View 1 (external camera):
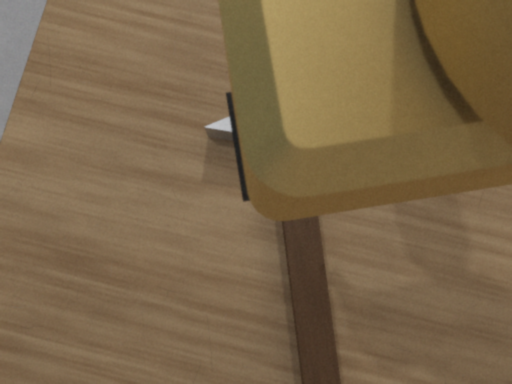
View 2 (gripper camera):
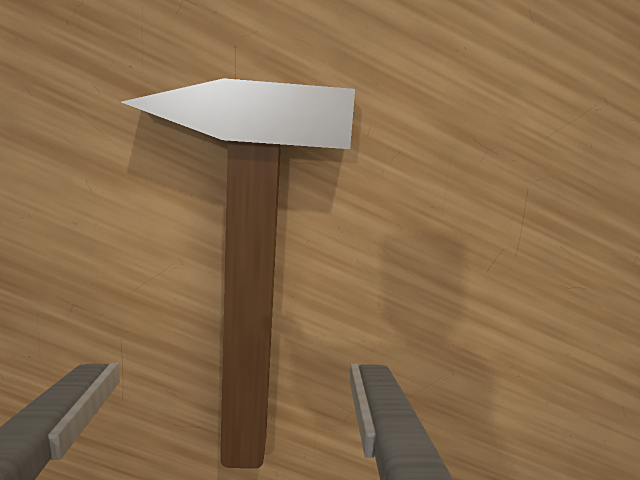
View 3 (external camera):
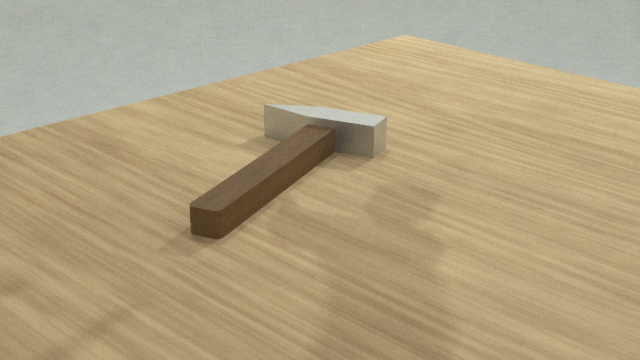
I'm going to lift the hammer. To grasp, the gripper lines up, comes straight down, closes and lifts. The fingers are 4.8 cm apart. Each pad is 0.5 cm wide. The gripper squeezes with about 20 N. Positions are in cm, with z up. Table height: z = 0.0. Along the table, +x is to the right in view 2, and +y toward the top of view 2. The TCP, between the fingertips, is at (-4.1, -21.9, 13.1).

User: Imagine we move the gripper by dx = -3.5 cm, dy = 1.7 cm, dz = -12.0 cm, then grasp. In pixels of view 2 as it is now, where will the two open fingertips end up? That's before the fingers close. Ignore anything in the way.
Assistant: (145, 207) and (248, 209)

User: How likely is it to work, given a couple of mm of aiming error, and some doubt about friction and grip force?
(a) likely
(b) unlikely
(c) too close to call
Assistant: b

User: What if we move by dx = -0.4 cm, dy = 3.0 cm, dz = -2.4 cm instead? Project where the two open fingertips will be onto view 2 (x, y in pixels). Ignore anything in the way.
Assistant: (131, 209) and (325, 213)

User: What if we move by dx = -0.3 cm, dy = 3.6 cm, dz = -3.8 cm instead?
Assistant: (151, 180) and (325, 184)

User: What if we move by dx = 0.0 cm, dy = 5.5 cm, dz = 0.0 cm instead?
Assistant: (88, 91) and (354, 99)

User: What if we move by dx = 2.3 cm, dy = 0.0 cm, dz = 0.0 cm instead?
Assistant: (230, 369) and (455, 370)
